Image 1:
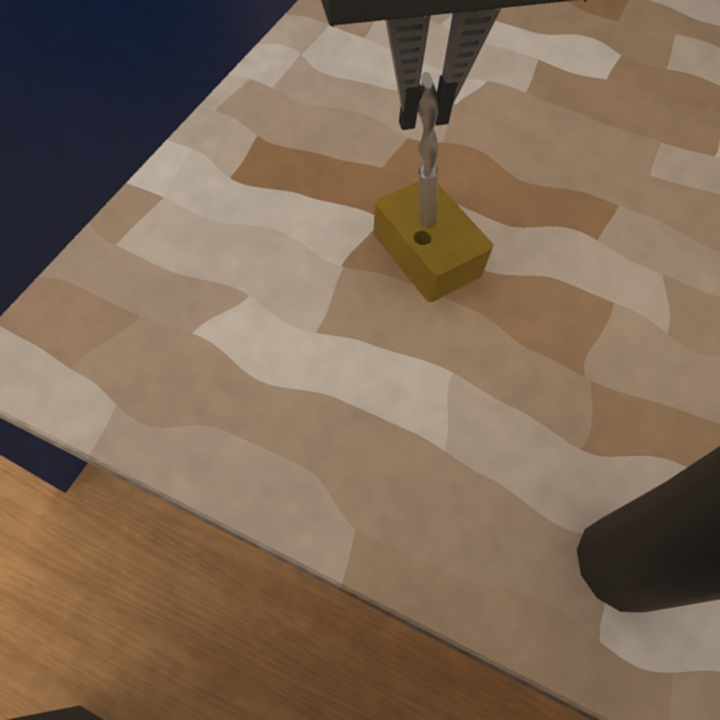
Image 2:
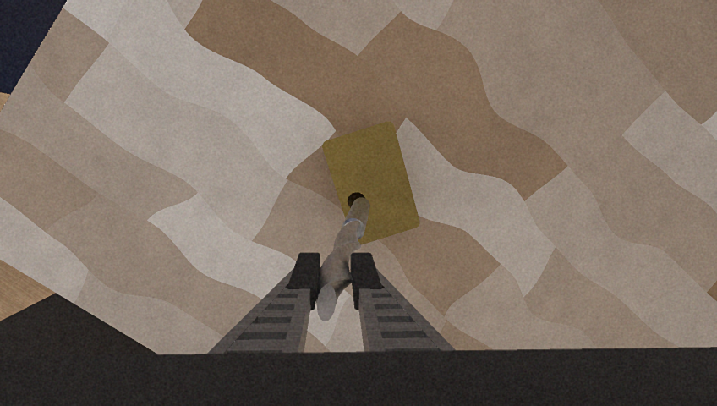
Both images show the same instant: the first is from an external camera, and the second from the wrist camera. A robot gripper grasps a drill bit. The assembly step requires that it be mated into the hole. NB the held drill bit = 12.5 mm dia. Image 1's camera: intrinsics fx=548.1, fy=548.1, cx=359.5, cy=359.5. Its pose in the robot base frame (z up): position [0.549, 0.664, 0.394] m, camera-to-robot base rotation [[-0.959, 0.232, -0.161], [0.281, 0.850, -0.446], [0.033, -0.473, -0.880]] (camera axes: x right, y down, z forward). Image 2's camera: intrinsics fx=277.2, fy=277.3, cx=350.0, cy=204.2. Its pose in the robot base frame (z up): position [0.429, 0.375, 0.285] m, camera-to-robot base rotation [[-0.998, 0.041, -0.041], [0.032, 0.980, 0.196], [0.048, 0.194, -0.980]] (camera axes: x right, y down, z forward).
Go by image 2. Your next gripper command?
Tilt the drill bit's back end 10° right and 2° up in the image, pivoting on its leading end. Move the drill bit 2.4 mm left. Then push it straight in.
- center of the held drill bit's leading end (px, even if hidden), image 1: [428, 222]
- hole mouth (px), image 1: [422, 237]
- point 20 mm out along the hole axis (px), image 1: [426, 219]
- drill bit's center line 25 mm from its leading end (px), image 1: [428, 199]
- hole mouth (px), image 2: [356, 201]
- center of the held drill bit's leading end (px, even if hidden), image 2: [361, 205]
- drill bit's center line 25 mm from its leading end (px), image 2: [358, 215]
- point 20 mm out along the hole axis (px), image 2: [358, 206]
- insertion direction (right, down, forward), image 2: [-0.05, -0.19, 0.98]
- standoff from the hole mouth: 16.1 mm
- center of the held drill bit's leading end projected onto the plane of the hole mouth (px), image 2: [359, 201]
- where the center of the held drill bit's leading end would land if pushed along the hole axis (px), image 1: [425, 237]

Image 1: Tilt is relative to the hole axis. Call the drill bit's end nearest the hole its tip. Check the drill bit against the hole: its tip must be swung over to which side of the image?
Left

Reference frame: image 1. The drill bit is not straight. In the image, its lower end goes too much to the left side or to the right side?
right
